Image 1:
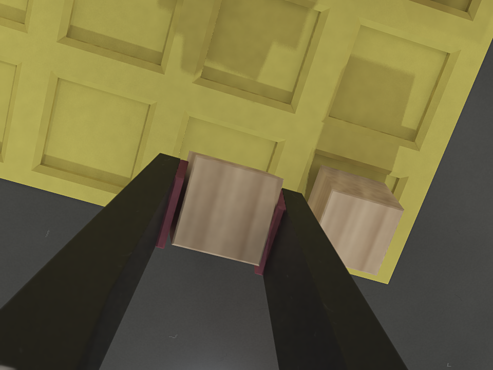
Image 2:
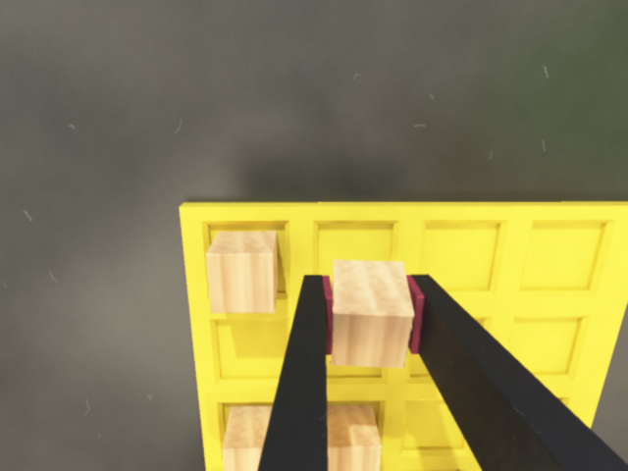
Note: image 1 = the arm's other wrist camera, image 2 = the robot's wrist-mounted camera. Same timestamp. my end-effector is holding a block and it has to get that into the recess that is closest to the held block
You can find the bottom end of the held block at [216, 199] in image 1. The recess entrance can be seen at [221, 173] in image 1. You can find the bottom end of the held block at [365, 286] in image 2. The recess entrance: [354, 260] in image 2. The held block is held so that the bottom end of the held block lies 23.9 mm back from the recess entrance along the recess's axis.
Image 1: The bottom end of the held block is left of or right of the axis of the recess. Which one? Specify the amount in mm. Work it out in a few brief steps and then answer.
Leading end at [216, 199], recess at [221, 173]
Gap along the axis ≈ 23.9 mm
Pushed straight in, it lands at [219, 173]
Its miss has a component of 1.5 px left
Scale that way ≈ 3.07 px/mm
Offset = 1.5 / 3.07 = 0.5 mm
Answer: left, 0.5 mm

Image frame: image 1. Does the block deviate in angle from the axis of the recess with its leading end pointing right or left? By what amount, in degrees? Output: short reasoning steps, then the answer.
Leading end at [216, 199]
20 mm back along its center line: [225, 208]
If it were straight, that would be at [214, 225]
The difference has a component of 9.8 px right
At about 3.92 px/mm, that's 9.8 / 3.92 = 2.5 mm
Its tail end leans asin(2.5 / 20) = 7° that way, so its leading end points left
Answer: left, 7°

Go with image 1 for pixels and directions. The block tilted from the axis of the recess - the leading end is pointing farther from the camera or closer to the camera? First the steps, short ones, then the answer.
Leading end at [216, 199]
20 mm back along its center line: [225, 208]
If it were straight, that would be at [214, 225]
The difference has a component of 17.2 px closer to the camera
At about 3.64 px/mm, that's 17.2 / 3.64 = 4.7 mm
Its tail end leans asin(4.7 / 20) = 14° that way, so its leading end points farther from the camera
Answer: farther
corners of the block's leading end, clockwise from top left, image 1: [190, 152], [263, 172], [242, 244], [170, 226]
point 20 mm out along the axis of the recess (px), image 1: [219, 194]
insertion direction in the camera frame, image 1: [-0.01, -0.32, 0.95]
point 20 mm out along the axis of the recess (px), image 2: [362, 282]
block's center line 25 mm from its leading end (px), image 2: [370, 341]
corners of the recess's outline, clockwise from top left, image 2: [318, 225], [394, 225], [389, 294], [317, 294]
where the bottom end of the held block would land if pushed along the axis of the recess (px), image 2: [356, 260]

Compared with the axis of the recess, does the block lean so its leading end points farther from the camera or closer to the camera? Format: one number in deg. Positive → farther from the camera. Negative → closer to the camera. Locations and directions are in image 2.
-12

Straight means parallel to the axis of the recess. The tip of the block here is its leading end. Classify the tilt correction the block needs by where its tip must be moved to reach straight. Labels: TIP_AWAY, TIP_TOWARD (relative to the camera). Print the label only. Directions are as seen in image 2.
TIP_AWAY
